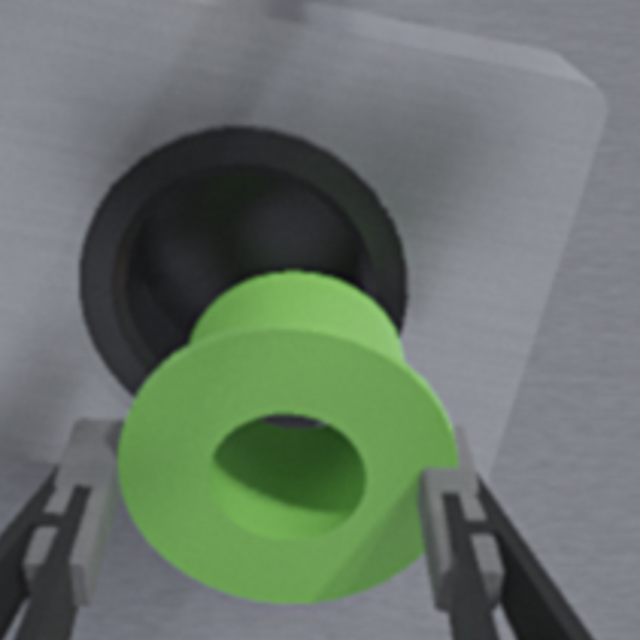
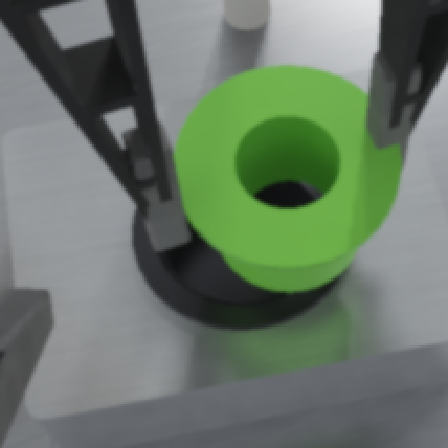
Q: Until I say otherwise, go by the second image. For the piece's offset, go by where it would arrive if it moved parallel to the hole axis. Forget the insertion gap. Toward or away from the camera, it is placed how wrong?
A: Too much toward the camera

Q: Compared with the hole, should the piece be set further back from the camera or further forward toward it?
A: Further back

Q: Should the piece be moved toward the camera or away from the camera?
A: away from the camera

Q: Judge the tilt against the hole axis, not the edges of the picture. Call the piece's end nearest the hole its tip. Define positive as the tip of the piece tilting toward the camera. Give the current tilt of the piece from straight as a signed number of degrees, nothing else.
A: -6

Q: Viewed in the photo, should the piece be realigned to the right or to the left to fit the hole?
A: Left
